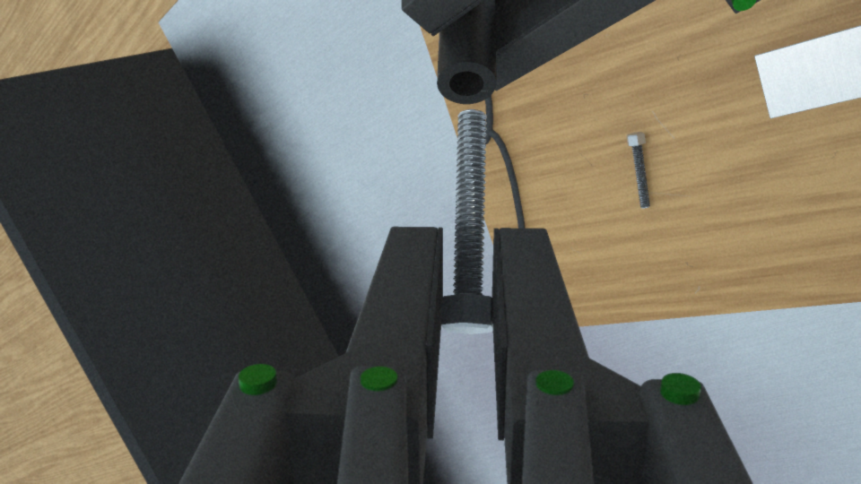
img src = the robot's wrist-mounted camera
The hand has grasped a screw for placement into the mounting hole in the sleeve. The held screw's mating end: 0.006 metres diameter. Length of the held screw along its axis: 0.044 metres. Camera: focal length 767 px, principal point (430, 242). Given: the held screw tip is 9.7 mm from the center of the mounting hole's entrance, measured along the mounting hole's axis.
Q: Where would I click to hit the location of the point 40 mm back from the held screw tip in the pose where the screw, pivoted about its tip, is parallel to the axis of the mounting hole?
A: (470, 287)

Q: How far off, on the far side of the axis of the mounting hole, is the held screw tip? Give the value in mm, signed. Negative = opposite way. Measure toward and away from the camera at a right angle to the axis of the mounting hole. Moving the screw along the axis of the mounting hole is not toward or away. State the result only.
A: -1.1

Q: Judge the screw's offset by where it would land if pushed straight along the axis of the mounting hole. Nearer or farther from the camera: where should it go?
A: farther

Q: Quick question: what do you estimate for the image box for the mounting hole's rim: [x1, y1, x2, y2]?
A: [449, 71, 483, 95]

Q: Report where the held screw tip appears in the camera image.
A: (472, 115)

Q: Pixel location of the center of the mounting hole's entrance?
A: (466, 83)

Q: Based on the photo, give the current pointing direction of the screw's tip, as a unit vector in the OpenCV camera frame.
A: [0.04, -0.96, 0.26]

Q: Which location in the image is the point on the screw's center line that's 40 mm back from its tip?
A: (467, 310)

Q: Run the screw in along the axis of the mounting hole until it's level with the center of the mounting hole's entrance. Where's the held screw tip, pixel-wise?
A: (472, 80)

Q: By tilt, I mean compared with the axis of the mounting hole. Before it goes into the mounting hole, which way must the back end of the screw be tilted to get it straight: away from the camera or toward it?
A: The back end must be tilted 17° toward the camera.

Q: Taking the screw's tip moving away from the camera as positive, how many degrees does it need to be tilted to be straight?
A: 17°

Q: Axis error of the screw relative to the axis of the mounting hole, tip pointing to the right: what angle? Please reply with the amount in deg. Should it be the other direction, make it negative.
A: 1

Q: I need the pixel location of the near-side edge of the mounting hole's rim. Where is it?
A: (466, 71)

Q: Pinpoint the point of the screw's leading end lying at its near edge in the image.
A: (472, 108)
